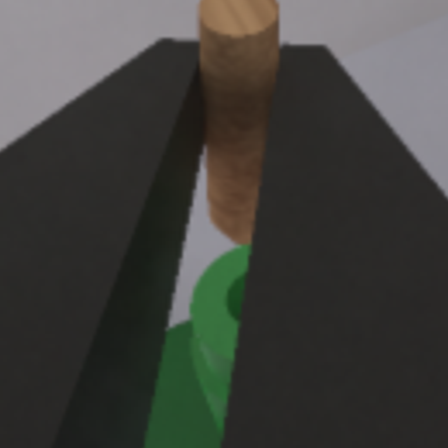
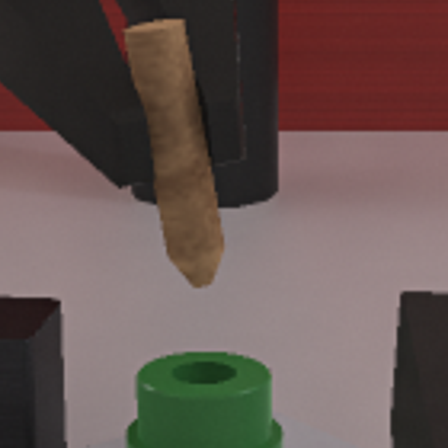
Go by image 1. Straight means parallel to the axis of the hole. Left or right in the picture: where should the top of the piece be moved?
Left

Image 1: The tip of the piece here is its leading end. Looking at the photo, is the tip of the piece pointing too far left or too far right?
It's pointing too far left.

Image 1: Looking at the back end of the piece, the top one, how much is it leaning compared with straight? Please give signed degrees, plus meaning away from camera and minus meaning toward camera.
-3°

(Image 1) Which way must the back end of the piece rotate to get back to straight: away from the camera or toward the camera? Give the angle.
Away from the camera, 3°
